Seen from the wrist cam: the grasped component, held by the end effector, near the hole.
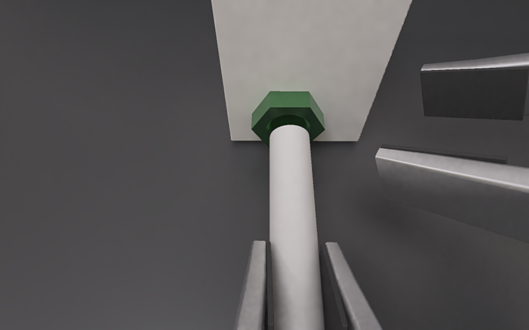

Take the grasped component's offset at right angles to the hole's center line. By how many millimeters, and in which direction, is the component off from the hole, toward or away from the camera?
4.5 mm toward the camera
